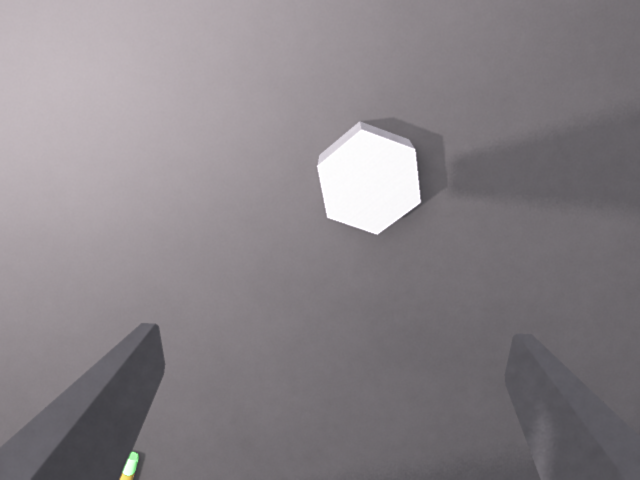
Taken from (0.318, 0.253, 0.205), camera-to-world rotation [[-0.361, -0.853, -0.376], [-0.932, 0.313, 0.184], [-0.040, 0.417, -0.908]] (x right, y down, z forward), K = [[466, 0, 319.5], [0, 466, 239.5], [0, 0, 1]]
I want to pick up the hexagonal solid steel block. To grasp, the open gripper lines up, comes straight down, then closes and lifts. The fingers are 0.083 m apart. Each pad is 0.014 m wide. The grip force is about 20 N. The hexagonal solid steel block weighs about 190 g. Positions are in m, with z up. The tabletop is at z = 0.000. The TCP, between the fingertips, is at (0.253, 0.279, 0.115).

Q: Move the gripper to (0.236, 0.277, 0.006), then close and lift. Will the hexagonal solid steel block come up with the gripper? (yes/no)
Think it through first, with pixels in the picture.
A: Open fingertips: (264, 226) and (443, 230)
Their height above the table: 0.006 m
Way in: clear.
The fingers overlap it by 0.012 m from their tips.
They only catch its edge, so the first finger pushes it aside.
Answer: no
